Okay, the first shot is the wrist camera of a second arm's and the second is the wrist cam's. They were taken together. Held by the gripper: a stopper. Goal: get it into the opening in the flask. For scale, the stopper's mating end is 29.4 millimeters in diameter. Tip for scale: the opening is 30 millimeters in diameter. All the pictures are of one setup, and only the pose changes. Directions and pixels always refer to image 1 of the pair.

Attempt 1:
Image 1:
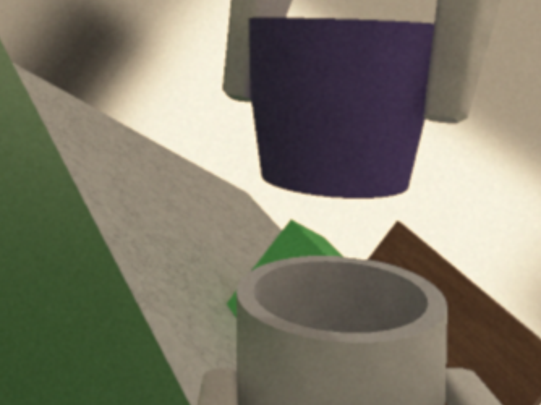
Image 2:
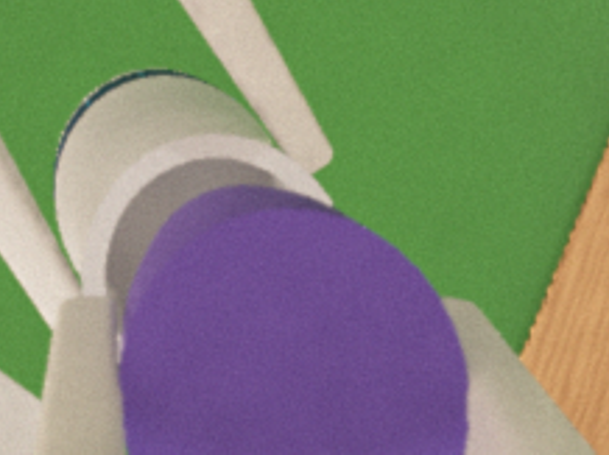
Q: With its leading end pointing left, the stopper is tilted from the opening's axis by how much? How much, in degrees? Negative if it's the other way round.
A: 2.1
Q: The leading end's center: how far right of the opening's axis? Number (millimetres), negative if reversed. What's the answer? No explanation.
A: -1.1
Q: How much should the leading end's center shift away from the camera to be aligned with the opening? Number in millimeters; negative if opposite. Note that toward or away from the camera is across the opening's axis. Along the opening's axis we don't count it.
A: 2.5
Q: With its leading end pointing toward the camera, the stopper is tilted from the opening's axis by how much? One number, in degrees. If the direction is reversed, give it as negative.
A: 0.6
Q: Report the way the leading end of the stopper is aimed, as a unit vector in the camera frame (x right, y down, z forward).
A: [-0.04, 1.00, 0.05]

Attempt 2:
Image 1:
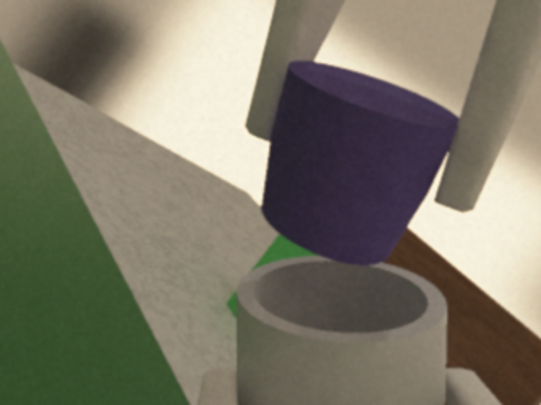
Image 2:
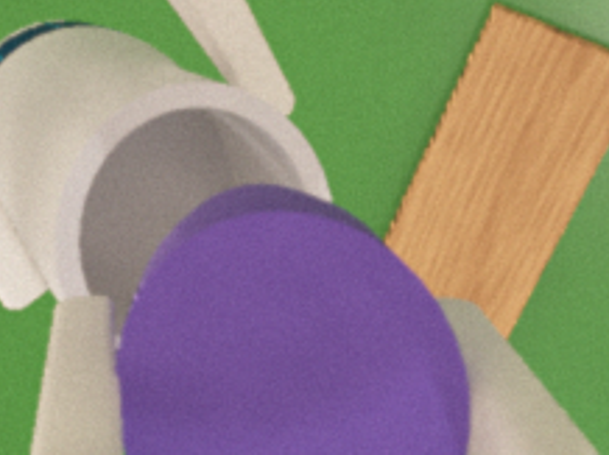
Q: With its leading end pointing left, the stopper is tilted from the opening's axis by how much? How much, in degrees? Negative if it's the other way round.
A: 17.7
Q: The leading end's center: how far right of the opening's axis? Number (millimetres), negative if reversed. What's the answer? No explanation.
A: -2.6
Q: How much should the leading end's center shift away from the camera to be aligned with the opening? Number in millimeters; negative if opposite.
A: -6.1
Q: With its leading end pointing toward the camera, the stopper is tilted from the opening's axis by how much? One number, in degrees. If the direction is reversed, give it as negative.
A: -6.9
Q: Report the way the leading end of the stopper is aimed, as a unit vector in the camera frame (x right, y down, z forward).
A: [-0.28, 0.93, 0.22]

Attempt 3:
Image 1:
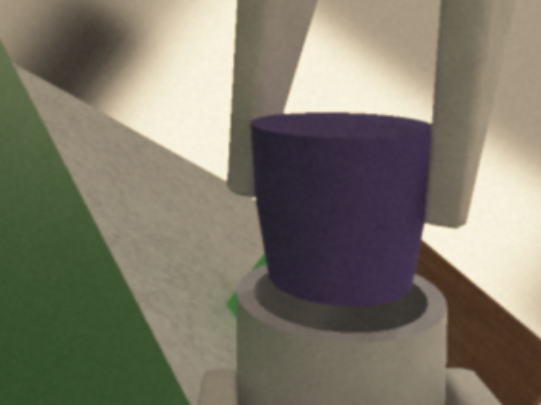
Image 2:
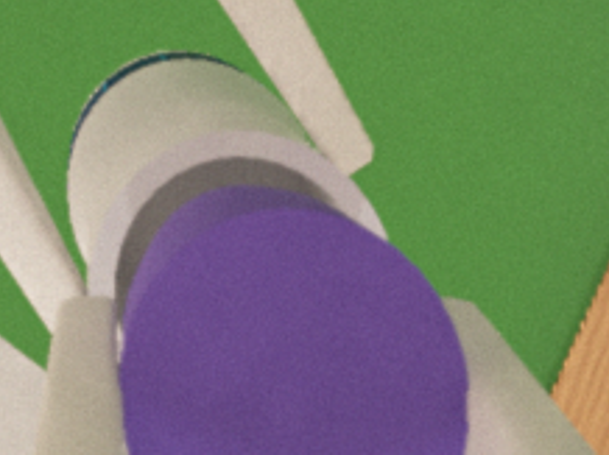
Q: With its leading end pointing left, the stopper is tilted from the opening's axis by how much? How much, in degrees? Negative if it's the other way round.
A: 0.0
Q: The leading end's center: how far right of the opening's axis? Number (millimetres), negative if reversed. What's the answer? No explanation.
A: 0.0
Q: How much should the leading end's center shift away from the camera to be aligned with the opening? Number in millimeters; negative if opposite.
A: 0.0
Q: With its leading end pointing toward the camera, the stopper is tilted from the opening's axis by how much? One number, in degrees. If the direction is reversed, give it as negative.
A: 0.0
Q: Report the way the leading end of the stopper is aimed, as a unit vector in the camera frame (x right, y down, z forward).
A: [0.00, 1.00, 0.06]

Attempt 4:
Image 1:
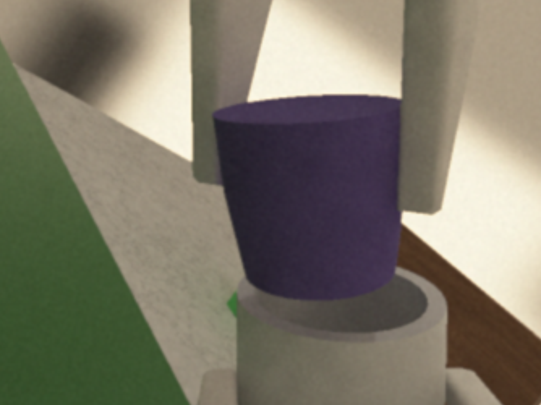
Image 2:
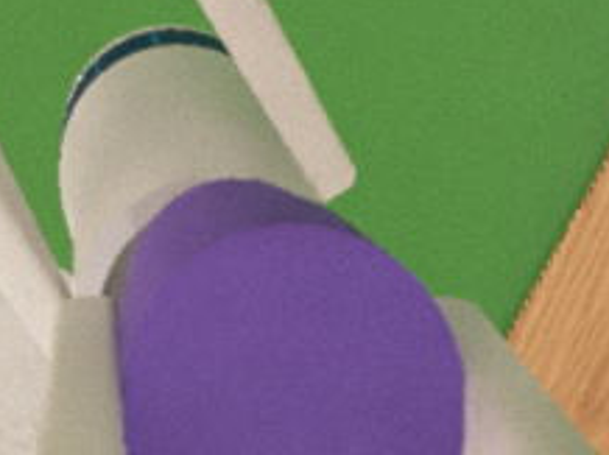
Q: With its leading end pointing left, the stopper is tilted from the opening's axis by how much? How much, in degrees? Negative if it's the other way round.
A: -4.3
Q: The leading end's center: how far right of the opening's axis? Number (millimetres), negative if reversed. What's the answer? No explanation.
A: -3.4
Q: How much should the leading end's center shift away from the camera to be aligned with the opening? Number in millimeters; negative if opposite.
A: 6.2
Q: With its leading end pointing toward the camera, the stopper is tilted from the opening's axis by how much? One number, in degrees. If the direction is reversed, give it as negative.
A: -1.6
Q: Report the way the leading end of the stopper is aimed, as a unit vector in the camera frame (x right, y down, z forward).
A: [0.08, 0.99, 0.07]

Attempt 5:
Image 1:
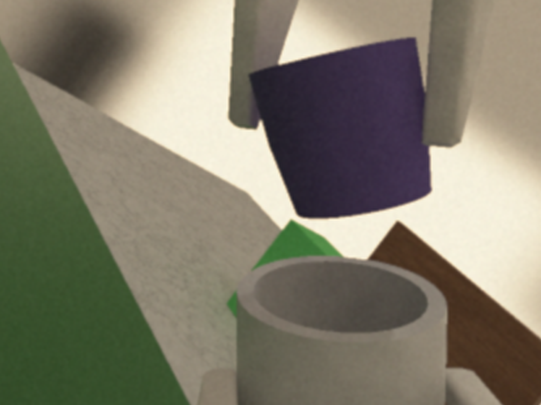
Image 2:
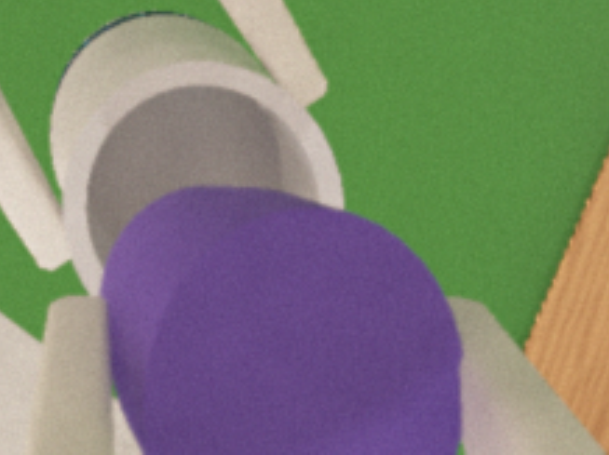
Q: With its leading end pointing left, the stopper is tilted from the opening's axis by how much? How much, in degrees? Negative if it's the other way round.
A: -13.1
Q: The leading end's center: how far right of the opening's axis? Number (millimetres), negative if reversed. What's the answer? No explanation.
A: 4.0
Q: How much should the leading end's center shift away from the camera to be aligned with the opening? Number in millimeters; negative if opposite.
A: -5.9
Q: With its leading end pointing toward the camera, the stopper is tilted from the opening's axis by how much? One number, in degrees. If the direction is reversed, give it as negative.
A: 4.9
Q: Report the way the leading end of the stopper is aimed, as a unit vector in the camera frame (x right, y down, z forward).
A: [0.21, 0.98, -0.07]
